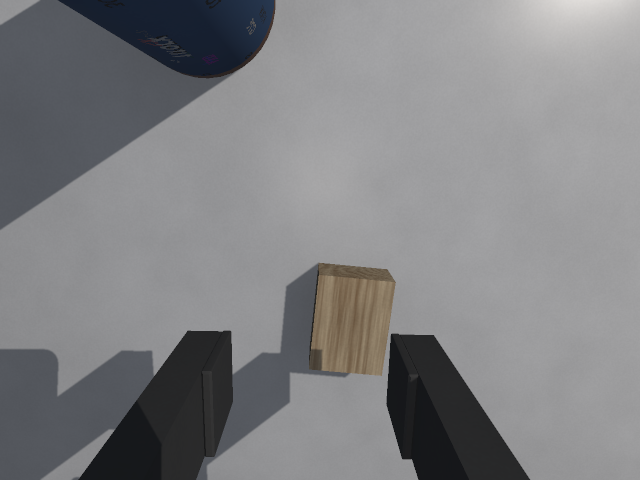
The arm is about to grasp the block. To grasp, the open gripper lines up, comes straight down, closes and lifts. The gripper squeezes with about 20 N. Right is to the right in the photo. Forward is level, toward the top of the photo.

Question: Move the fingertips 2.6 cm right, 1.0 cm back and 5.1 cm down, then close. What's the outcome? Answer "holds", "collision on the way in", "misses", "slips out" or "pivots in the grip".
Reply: collision on the way in

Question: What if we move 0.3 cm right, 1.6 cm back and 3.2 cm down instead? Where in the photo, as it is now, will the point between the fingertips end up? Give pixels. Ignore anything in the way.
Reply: [320, 361]

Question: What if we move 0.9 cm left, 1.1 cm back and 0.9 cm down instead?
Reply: [281, 385]

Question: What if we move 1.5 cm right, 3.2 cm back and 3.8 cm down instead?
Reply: [351, 391]

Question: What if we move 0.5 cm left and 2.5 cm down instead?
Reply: [295, 329]

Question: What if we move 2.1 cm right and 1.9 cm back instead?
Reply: [380, 426]

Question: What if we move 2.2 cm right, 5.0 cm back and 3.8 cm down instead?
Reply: [367, 430]

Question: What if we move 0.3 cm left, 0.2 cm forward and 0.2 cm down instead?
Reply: [301, 357]
